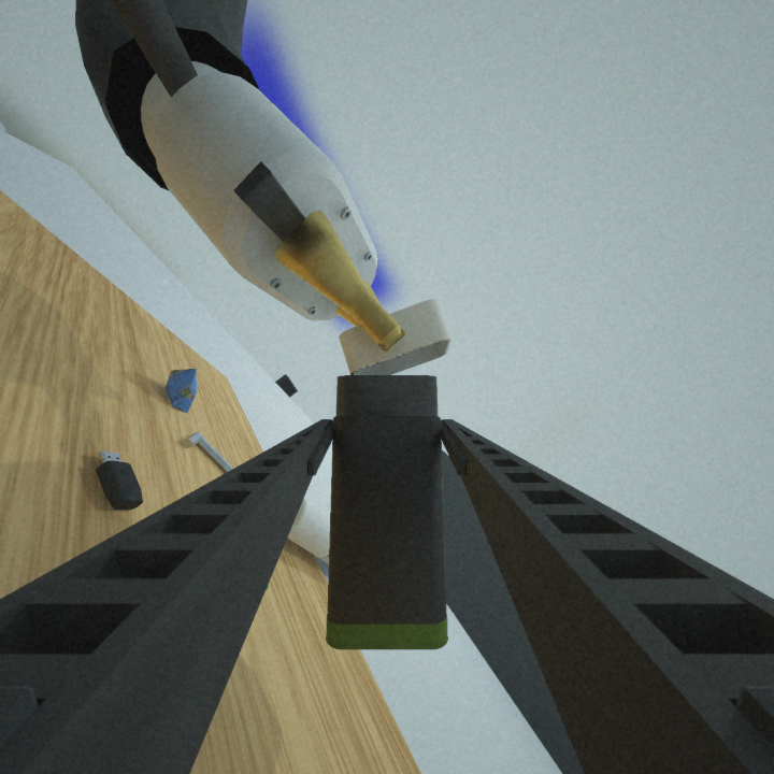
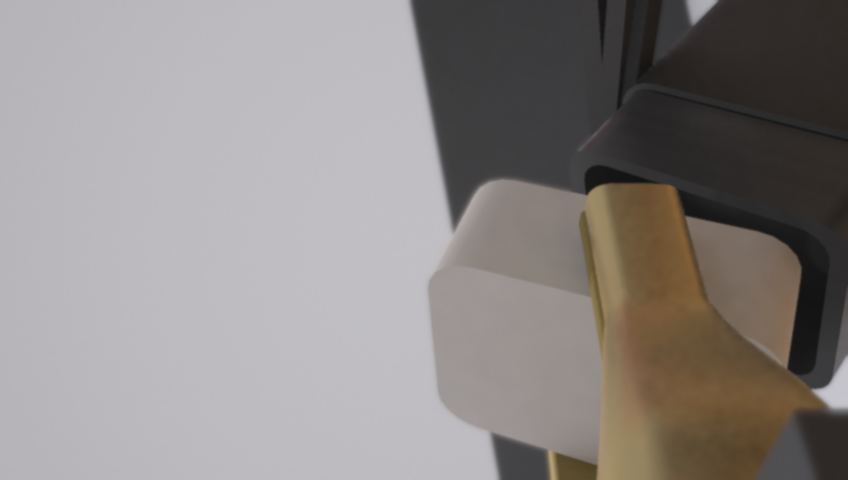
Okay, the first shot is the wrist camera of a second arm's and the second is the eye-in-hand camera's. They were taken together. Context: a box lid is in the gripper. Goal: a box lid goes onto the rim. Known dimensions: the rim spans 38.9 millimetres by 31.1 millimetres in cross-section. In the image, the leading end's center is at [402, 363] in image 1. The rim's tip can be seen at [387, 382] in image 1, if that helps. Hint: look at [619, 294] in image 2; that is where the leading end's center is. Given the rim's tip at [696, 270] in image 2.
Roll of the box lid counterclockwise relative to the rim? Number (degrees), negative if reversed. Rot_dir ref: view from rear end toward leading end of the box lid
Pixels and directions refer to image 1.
-8.4
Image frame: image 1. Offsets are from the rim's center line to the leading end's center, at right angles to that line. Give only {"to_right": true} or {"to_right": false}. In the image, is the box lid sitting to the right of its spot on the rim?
{"to_right": true}
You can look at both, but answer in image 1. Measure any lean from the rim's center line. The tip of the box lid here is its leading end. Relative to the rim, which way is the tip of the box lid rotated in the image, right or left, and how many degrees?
Right, 18.3 degrees
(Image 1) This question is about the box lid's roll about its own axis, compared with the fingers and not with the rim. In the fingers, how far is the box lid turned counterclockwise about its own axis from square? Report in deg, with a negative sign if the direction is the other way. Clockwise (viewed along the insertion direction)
4.3
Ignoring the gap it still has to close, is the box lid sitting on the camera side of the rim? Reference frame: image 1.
No
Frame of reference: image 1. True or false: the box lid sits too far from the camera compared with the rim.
True
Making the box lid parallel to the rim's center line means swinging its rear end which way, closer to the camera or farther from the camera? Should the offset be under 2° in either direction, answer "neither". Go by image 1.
neither
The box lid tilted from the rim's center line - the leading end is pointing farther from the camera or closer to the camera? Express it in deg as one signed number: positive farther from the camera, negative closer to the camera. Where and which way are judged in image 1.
1.3
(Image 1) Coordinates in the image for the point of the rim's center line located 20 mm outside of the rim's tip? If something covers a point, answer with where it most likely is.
[387, 337]
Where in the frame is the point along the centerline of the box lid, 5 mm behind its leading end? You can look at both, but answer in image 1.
[399, 352]
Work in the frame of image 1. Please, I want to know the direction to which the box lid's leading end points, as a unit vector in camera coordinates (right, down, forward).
[0.31, 0.94, -0.14]
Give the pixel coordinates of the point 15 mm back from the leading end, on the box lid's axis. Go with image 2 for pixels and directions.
[591, 379]
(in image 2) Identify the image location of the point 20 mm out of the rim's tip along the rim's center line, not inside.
[617, 369]
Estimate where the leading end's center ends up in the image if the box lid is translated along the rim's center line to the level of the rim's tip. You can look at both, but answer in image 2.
[651, 256]
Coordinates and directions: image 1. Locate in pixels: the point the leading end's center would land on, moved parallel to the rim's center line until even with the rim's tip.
[402, 382]
